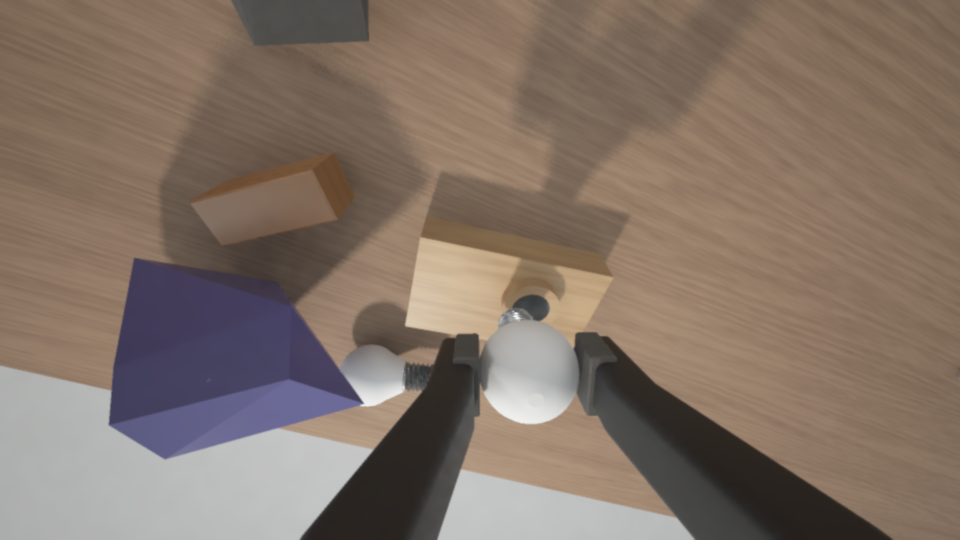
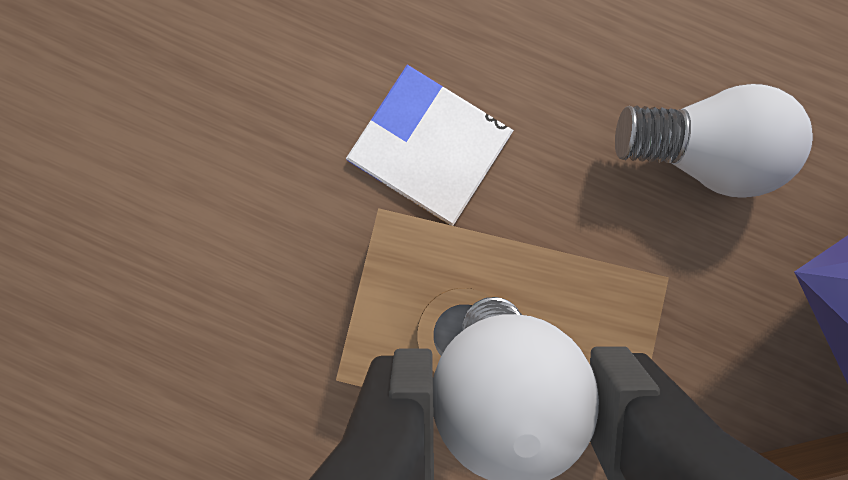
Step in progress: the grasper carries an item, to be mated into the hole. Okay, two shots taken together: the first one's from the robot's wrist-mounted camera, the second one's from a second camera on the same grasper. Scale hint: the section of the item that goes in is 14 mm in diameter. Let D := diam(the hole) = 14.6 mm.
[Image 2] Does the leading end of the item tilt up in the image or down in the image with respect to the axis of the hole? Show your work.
Leading end at [492, 324]
30 mm back along its center line: [512, 393]
If it were straight, that would be at [513, 338]
The difference has a component of 56.6 px down in the image
At about 5.85 px/mm, that's 56.6 / 5.85 = 9.7 mm
Its tail end leans asin(9.7 / 30) = 19° that way, so its leading end points up in the image
Answer: up

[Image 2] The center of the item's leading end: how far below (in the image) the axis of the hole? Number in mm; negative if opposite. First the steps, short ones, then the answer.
Leading end at [492, 324], hole at [464, 335]
Gap along the axis ≈ 5.1 mm
Pushed straight in, it lands at [490, 322]
Its miss has a component of 12.6 px up in the image
Scale that way ≈ 4.31 px/mm
Offset = 12.6 / 4.31 = 2.9 mm
Answer: -2.9

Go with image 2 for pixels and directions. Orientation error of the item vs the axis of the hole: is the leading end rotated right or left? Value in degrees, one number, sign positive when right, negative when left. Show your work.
Leading end at [492, 324]
30 mm back along its center line: [512, 393]
If it were straight, that would be at [513, 338]
The difference has a component of 0.0 px right
At about 5.78 px/mm, that's 0.0 / 5.78 = 0.0 mm
Its tail end leans asin(0.0 / 30) = 0° that way
Answer: 0

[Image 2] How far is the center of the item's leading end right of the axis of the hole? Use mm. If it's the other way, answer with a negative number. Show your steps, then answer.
Leading end at [492, 324], hole at [464, 335]
Gap along the axis ≈ 5.1 mm
Pushed straight in, it lands at [490, 322]
Its miss has a component of 26.0 px right
Scale that way ≈ 4.27 px/mm
Offset = 26.0 / 4.27 = 6.1 mm
Answer: +6.1

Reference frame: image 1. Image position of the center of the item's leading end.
[515, 324]

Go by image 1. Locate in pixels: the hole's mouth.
[530, 309]

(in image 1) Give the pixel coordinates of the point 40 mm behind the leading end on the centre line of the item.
[532, 388]

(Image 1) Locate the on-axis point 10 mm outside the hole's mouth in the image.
[534, 328]

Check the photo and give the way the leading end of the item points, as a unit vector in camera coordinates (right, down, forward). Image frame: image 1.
[0.00, -0.26, 0.97]

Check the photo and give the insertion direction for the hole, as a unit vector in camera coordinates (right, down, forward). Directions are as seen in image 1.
[0.00, -0.55, 0.83]

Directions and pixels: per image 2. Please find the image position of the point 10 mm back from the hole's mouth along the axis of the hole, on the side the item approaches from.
[467, 340]

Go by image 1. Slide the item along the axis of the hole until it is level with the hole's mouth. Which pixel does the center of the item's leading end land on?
[514, 315]

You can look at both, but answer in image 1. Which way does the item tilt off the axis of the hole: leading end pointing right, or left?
left

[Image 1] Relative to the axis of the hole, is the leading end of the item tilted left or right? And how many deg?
left, 4°
